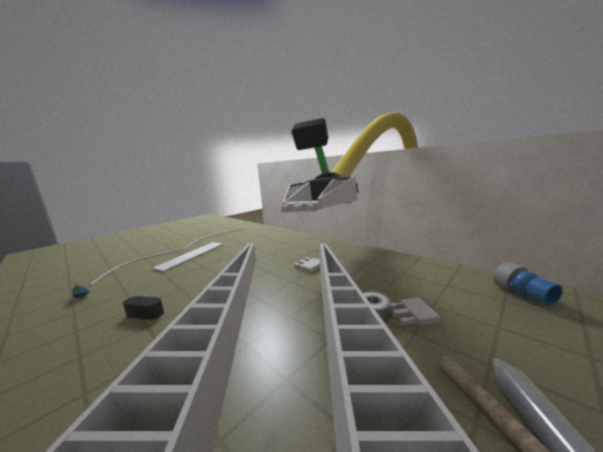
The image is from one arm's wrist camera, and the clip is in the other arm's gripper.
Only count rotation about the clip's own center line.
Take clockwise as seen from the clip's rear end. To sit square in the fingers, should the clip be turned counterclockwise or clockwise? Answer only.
Clockwise
